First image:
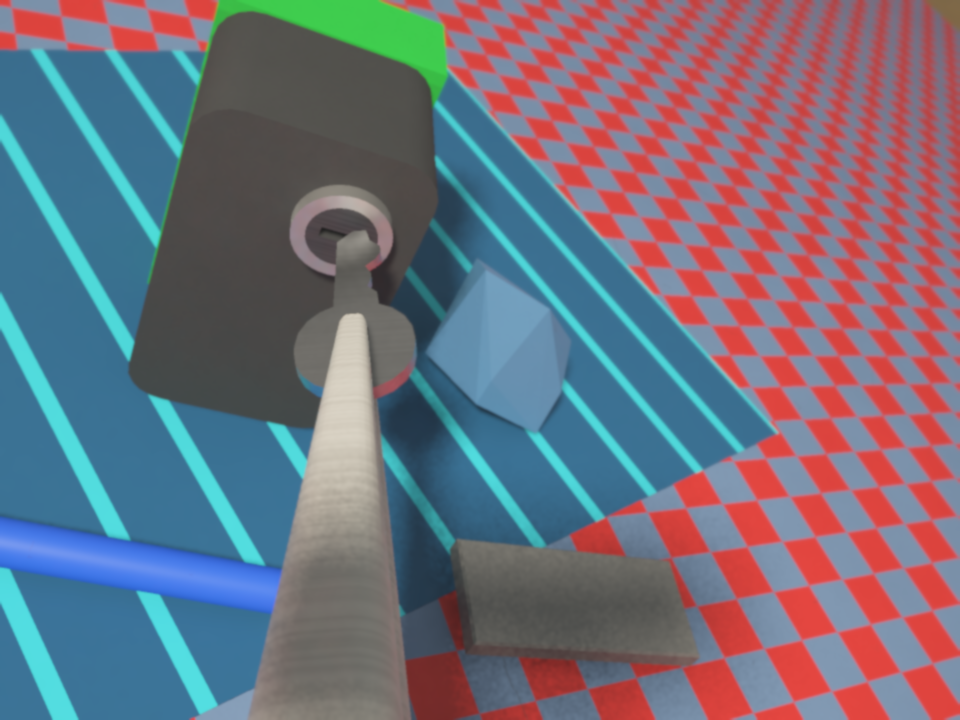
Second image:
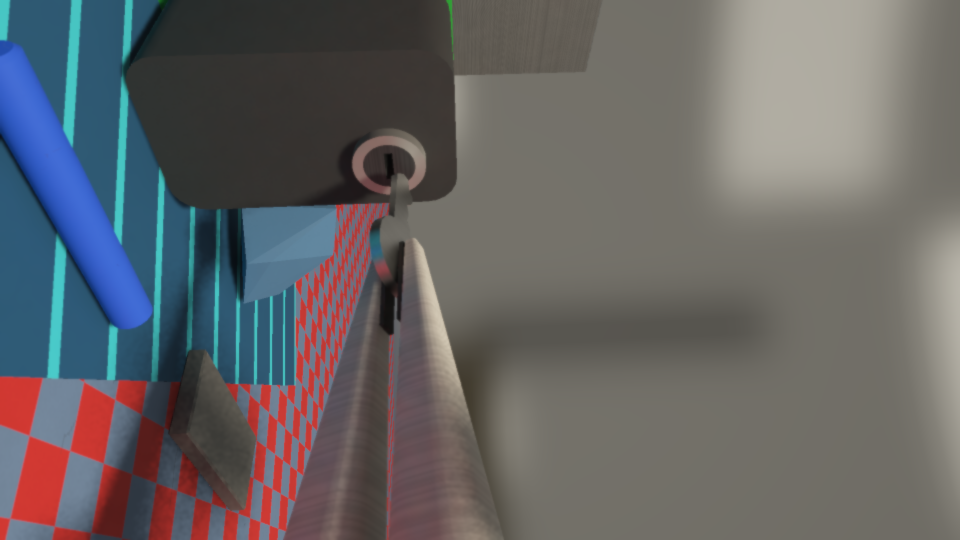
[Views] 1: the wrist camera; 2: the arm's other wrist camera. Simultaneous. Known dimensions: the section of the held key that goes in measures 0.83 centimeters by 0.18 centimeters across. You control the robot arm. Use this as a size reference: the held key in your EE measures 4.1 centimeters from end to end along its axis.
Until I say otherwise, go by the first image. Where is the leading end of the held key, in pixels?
(360, 234)
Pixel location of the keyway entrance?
(341, 237)
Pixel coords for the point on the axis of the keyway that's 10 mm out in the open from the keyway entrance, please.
(339, 270)
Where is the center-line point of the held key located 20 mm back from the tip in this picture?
(357, 306)
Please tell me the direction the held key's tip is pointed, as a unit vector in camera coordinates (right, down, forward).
[-0.06, -0.73, 0.68]
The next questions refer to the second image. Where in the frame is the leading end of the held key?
(403, 178)
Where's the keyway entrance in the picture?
(389, 166)
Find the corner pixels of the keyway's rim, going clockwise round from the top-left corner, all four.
(383, 153), (392, 153), (394, 178), (386, 179)
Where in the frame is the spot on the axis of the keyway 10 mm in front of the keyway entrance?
(388, 189)
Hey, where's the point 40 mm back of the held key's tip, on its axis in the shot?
(395, 286)
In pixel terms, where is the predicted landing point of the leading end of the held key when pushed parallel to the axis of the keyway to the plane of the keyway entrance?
(403, 173)
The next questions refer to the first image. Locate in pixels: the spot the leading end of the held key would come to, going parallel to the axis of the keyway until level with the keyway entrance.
(360, 227)
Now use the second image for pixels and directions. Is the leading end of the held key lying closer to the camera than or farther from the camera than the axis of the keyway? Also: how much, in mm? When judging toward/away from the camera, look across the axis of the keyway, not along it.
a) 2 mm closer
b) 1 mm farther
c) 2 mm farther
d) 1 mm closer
c
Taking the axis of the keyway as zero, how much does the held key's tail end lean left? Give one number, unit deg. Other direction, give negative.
+1
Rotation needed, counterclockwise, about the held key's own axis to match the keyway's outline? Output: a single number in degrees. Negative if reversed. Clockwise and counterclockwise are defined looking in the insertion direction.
-26
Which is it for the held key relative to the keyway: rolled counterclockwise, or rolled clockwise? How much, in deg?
Counterclockwise, 26°
